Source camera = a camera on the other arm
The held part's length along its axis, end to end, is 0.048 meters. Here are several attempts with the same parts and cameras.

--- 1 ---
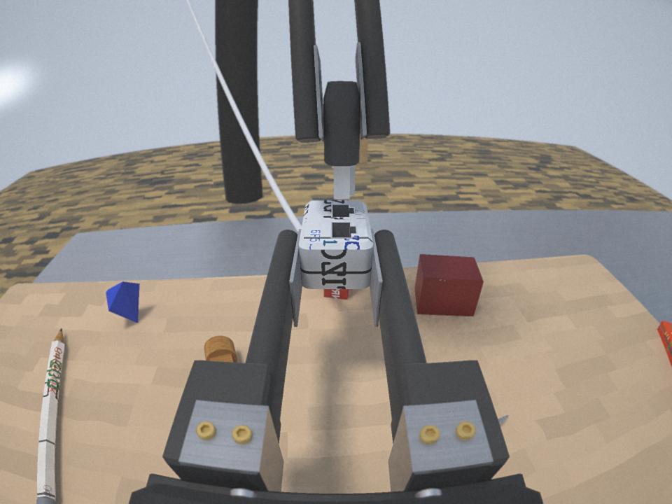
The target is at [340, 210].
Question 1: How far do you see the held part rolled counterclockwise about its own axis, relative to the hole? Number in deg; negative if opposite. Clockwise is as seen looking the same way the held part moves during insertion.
0.0

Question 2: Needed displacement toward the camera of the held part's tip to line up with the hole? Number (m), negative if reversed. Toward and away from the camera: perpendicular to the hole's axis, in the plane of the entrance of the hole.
0.0001

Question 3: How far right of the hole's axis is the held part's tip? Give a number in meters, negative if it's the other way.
0.0003

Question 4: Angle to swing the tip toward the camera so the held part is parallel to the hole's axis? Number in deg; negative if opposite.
0.4

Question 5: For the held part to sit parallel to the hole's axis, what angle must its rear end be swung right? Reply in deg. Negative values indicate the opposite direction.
0.2

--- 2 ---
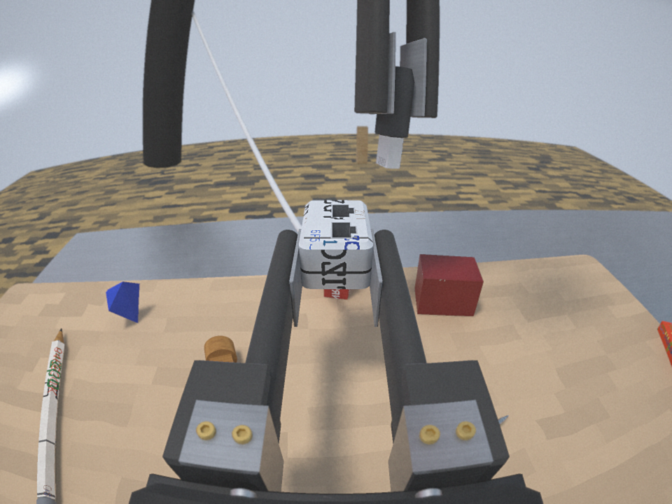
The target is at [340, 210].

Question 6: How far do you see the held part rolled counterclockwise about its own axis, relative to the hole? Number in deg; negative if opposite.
19.6

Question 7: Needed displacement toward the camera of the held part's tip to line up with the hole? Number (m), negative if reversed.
0.0222

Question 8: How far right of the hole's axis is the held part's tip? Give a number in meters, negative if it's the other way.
0.0206

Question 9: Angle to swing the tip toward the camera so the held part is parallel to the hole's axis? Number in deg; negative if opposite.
-8.8

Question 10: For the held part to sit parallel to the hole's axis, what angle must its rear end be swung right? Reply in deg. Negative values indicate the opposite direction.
-4.1

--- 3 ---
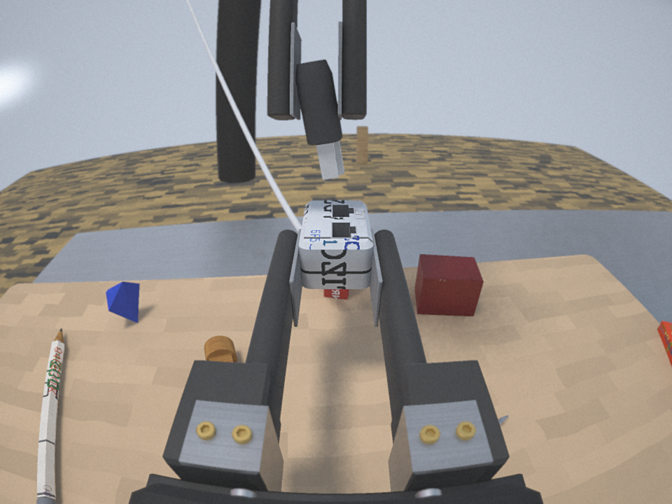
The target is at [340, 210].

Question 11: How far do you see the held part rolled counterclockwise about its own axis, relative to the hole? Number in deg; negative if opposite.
-1.6

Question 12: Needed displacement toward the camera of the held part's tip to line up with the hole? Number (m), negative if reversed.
0.0000

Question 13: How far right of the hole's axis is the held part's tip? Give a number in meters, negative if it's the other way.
-0.0041

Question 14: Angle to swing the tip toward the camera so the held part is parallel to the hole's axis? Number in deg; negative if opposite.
-2.4

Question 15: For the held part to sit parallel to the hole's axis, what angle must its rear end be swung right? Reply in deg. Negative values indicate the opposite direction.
9.0

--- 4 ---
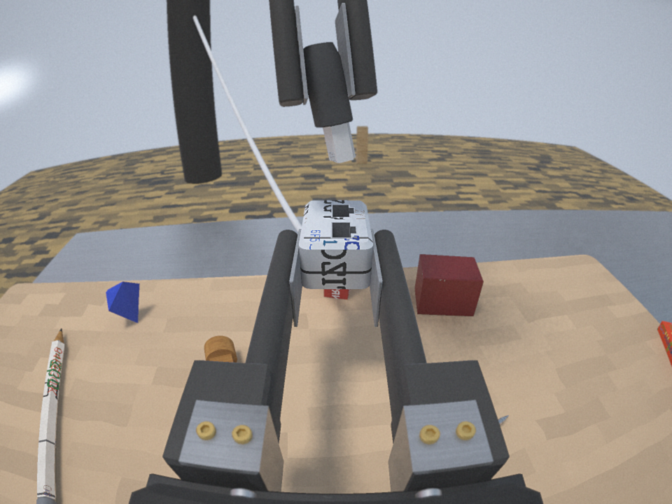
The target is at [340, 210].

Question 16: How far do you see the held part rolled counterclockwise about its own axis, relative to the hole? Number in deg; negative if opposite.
19.0

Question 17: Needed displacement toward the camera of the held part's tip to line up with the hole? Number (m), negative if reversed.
-0.0023

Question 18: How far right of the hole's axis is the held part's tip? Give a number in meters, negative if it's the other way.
0.0001

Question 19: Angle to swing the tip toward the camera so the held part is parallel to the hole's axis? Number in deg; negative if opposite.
-8.0

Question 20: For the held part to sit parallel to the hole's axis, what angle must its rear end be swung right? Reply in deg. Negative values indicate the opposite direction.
11.3

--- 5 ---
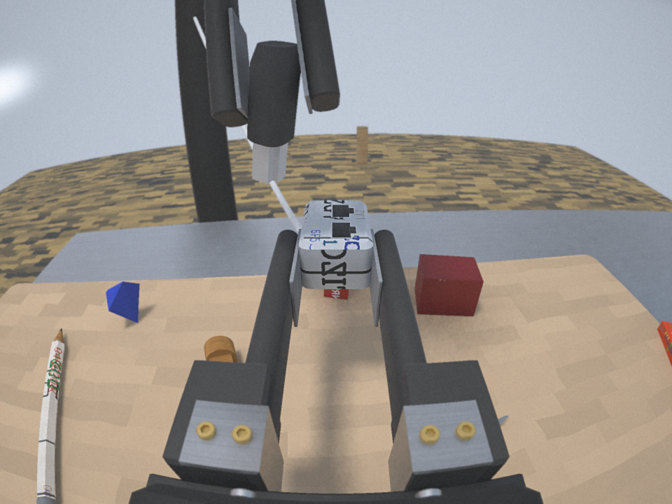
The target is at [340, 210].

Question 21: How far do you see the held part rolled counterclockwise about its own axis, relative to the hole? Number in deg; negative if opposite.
-23.8

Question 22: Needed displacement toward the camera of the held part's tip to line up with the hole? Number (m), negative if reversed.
-0.0185

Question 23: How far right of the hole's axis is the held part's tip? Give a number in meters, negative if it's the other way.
-0.0281

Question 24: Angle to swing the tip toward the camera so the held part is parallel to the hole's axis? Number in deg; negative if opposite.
9.6

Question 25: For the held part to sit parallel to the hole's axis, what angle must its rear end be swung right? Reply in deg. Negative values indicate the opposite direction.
-7.4

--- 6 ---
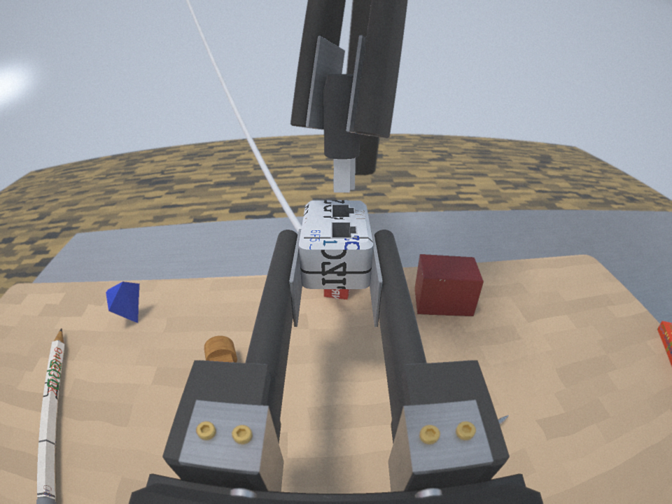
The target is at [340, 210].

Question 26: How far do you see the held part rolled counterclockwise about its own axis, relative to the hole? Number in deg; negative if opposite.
0.3

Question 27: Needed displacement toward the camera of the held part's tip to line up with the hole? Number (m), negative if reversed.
0.0000

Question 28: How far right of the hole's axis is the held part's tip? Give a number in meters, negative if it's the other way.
0.0002

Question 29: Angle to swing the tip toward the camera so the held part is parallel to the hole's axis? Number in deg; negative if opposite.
0.0

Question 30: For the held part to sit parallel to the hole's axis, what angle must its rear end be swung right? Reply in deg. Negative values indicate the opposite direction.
0.0

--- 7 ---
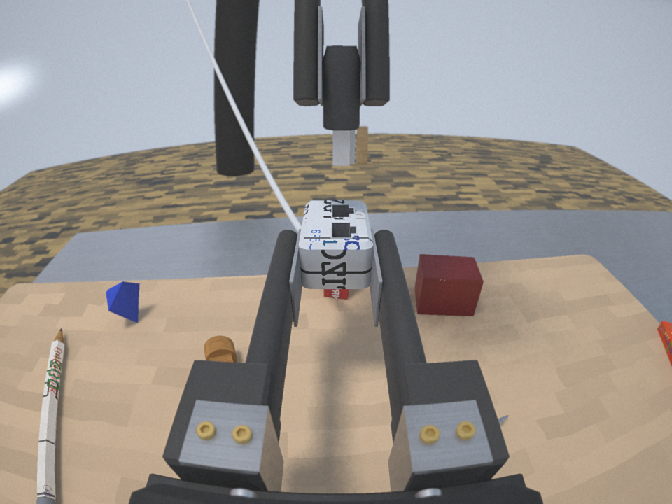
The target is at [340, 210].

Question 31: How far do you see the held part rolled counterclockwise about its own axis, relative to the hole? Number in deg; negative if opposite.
0.0

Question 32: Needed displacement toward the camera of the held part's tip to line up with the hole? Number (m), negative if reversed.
0.0000

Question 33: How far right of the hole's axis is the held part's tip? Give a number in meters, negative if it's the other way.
0.0000

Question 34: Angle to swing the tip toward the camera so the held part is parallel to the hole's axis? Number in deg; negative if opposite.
0.0

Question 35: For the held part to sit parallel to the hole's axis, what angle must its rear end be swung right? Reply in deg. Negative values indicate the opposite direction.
0.0

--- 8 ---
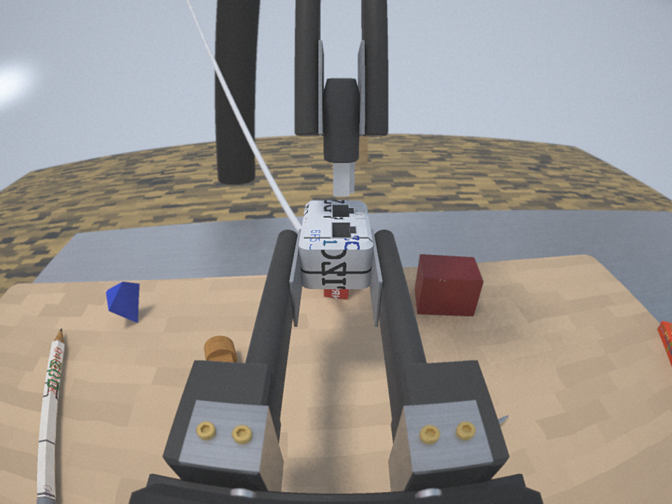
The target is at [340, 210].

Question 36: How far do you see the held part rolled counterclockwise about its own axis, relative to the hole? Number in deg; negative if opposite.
0.0

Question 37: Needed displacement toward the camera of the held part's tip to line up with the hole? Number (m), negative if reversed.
0.0000

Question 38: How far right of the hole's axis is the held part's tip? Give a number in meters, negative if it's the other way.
0.0001

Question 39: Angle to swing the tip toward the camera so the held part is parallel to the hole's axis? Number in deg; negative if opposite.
0.0

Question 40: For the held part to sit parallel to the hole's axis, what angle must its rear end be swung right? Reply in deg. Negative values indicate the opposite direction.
0.2
